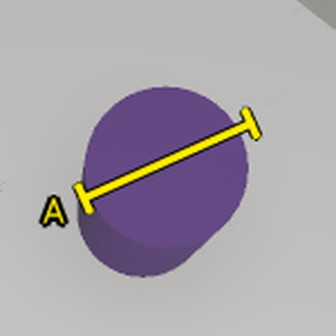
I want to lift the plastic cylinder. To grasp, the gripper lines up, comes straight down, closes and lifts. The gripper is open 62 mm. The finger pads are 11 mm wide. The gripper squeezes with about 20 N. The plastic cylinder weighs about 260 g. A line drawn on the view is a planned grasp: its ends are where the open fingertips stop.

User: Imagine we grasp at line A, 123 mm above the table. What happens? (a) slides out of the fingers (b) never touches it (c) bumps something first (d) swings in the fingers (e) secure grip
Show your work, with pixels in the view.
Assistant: Open fingertips: (83, 198) and (250, 123)
Way in: clear.
Between the pads: nothing. They close 8 mm short of it.
Answer: b
